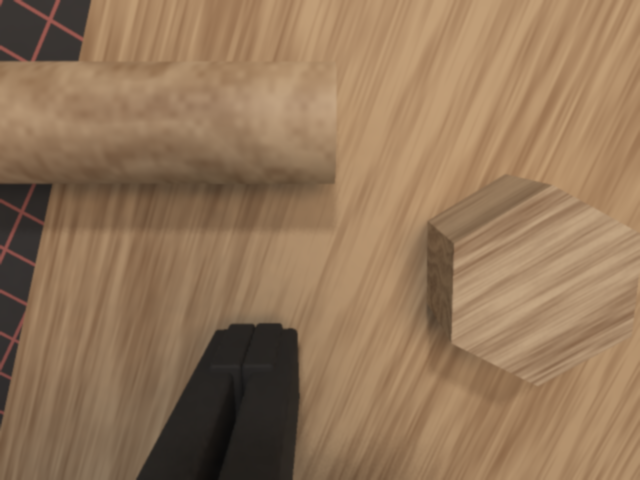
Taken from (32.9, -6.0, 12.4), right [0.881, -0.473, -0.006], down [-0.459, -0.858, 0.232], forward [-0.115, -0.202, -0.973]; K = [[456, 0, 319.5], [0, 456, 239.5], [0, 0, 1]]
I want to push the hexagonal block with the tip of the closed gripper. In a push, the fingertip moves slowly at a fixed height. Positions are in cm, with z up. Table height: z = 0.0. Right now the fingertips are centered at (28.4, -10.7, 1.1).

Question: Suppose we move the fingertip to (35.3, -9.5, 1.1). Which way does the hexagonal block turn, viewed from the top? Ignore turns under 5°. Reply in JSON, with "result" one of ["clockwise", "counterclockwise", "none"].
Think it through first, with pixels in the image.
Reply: The push goes from (258, 365) to (472, 207).
In the image, it goes mostly right.
The center of mass is at (520, 273).
The push's line passes above the center of mass.
Pushing right, above the center of mass, turns it clockwise.
Answer: {"result": "clockwise"}
